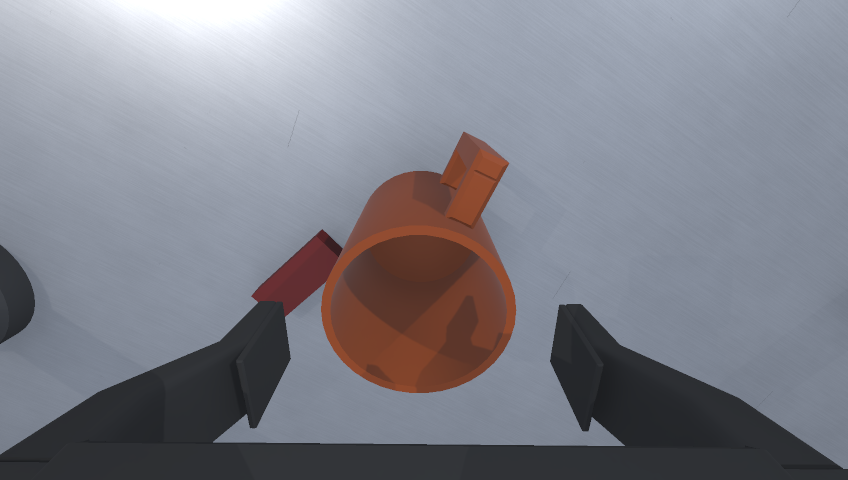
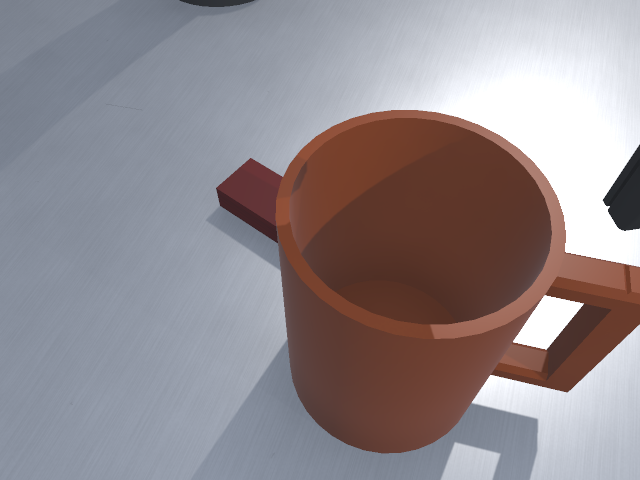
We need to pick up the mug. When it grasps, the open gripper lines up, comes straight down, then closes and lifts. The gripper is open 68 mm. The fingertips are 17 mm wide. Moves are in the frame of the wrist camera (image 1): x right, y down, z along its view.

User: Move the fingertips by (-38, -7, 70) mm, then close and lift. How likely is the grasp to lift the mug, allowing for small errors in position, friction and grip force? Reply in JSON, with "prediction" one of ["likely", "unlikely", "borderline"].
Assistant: {"prediction": "likely"}

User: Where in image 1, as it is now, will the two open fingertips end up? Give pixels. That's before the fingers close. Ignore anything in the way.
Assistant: (257, 276) and (412, 278)
